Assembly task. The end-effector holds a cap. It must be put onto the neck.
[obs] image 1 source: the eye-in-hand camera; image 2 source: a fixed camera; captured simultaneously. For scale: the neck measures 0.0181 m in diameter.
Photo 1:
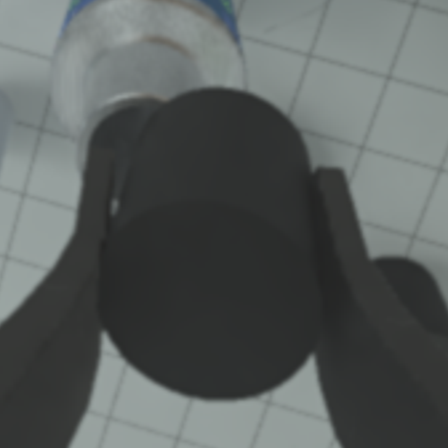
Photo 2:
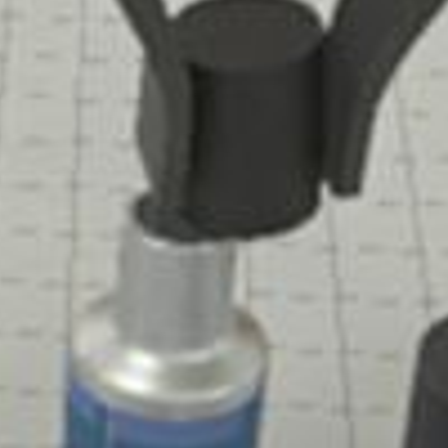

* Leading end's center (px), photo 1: (221, 167)
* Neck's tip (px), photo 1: (142, 157)
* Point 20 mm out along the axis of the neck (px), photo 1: (136, 238)
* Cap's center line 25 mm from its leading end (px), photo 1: (208, 276)
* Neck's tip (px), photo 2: (180, 213)
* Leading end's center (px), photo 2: (247, 198)
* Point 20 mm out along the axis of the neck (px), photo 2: (190, 100)
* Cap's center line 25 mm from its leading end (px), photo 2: (245, 57)
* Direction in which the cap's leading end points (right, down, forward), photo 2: [0.11, 0.80, 0.59]
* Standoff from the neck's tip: 1.6 mm
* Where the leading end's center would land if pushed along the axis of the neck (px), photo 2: (246, 207)
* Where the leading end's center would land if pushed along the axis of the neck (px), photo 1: (220, 161)

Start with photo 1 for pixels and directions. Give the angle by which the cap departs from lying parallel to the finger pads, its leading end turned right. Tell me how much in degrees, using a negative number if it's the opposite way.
+6

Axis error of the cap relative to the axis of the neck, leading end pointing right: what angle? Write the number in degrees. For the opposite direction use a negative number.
+6

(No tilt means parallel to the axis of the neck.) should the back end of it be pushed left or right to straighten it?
right

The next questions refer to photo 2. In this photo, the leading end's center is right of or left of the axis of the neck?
Right
